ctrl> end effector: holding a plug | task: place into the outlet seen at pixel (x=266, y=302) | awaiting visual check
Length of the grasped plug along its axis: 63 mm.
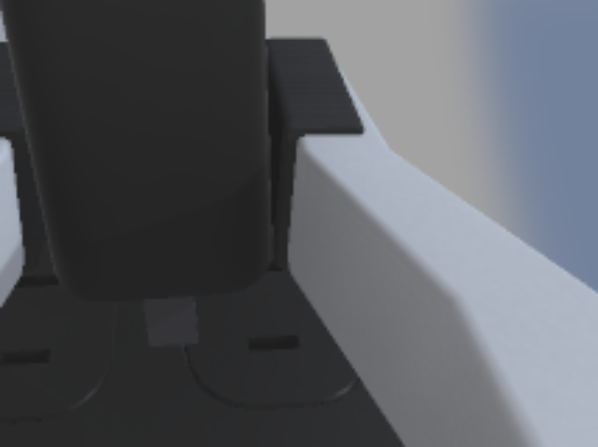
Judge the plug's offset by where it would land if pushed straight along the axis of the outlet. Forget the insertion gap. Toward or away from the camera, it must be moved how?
Away from the camera

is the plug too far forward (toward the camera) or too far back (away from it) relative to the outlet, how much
too far forward, 3 mm

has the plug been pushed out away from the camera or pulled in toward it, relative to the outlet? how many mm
pulled in toward the camera, 3 mm

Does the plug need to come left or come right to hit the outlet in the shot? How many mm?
Right, 13 mm

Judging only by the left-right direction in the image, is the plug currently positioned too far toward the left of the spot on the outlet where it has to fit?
Yes
